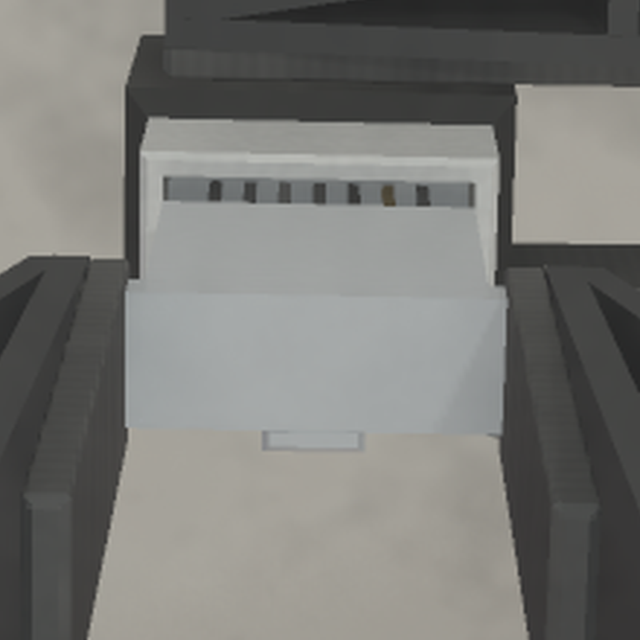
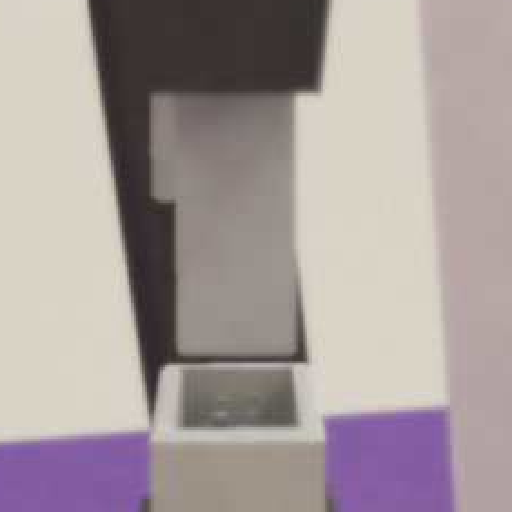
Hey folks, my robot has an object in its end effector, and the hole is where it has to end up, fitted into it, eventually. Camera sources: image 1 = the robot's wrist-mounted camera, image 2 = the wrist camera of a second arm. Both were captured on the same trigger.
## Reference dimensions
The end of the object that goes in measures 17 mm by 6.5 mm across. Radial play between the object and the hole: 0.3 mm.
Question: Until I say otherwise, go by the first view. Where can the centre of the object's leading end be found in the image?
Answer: (317, 260)

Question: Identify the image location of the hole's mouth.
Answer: (318, 239)

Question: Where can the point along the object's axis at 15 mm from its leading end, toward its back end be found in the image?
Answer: (315, 348)

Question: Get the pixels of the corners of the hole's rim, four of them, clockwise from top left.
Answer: (162, 175), (475, 182), (471, 302), (161, 295)

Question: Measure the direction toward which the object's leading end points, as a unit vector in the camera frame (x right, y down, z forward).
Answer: [-0.02, -0.23, 0.97]

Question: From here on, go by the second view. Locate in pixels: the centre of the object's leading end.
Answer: (236, 329)

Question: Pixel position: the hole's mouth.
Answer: (237, 396)

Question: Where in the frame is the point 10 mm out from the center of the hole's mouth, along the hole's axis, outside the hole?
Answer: (235, 227)

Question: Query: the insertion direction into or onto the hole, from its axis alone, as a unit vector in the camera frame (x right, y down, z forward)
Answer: [0.00, 0.97, 0.23]

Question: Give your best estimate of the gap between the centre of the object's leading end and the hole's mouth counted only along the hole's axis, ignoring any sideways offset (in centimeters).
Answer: 0.40 cm

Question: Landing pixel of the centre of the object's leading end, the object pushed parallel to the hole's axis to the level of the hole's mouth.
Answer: (237, 396)

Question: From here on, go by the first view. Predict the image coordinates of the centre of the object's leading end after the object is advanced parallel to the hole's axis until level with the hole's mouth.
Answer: (318, 239)

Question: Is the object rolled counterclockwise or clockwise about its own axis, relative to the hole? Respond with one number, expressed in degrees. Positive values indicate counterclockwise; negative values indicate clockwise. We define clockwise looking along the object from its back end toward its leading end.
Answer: 0

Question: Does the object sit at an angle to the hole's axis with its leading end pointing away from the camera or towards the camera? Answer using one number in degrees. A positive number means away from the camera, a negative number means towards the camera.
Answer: 0

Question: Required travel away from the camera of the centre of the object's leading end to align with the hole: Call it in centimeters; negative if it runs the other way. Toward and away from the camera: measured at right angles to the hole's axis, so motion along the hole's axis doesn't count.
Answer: 0.00

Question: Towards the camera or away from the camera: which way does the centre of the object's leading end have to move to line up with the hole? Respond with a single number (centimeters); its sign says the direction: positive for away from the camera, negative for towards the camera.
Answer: 0.00
